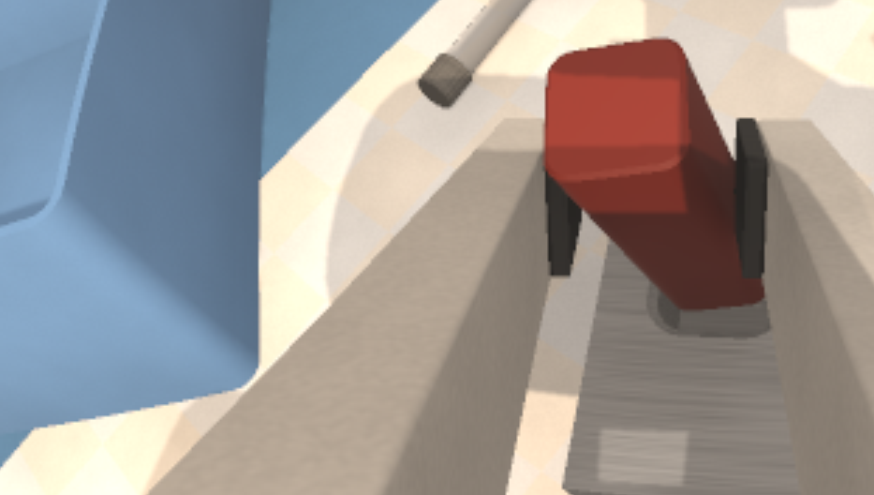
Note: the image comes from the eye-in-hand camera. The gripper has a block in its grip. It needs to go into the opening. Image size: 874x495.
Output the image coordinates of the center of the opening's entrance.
x=719, y=273

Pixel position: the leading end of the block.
x=718, y=262

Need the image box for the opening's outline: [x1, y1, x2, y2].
[651, 220, 783, 330]

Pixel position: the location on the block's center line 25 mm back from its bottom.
x=683, y=210

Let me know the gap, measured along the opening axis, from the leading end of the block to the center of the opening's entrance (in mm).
1.8

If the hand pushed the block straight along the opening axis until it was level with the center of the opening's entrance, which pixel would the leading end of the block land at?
x=720, y=267

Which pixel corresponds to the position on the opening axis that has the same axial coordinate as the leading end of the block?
x=717, y=268

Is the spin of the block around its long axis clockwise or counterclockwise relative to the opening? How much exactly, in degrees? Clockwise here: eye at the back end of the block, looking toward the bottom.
8° counterclockwise

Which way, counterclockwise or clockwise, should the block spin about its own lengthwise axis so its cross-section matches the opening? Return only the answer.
Clockwise

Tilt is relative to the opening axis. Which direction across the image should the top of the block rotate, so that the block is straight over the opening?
Right

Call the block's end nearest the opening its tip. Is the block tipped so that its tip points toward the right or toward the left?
Its tip points toward the right.

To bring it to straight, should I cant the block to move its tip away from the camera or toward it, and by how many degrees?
Tip toward the camera, 9°

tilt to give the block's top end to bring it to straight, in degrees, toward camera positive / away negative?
-9°

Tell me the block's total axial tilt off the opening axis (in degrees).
11
